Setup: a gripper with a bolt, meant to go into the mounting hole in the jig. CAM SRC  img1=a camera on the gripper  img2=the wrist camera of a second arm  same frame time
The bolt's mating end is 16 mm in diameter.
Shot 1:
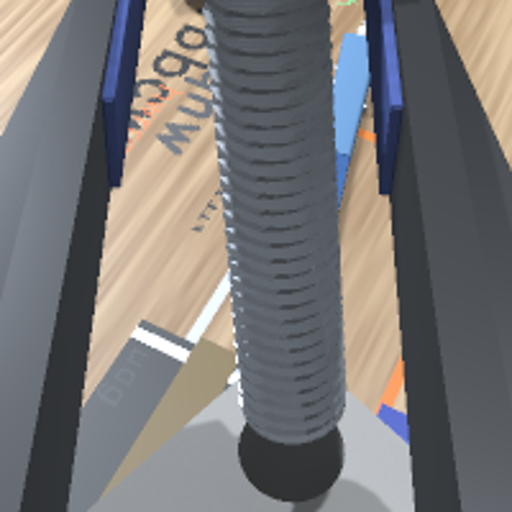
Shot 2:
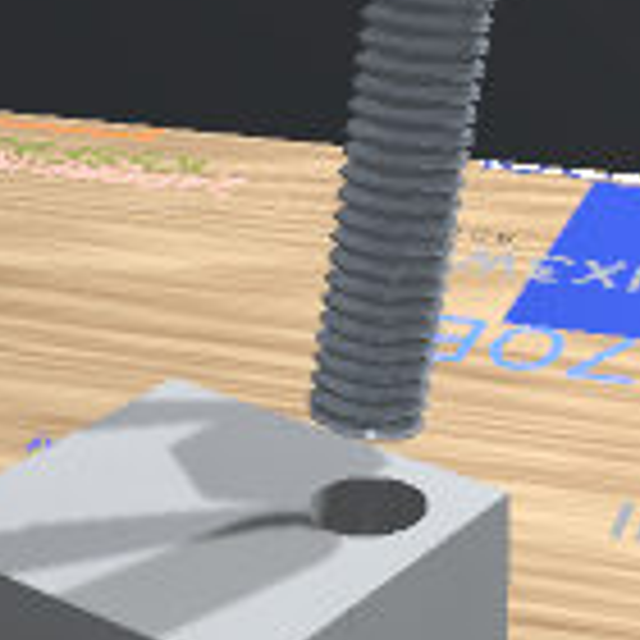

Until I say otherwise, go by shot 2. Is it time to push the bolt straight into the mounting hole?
Not yet. Tilt the bolt's top 10° to the left and 6° nearer to the camera, pivoting on its tip. Then guide it straight in.
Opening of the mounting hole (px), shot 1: (291, 449)
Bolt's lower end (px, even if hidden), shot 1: (293, 402)
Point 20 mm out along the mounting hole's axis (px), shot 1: (296, 375)
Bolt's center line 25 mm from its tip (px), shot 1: (284, 272)
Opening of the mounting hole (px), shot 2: (367, 506)
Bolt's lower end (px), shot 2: (365, 420)
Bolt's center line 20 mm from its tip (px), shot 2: (388, 271)
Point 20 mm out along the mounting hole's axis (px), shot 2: (362, 370)
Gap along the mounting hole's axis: 12.8 mm
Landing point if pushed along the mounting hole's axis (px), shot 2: (368, 505)
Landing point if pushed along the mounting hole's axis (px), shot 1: (290, 448)
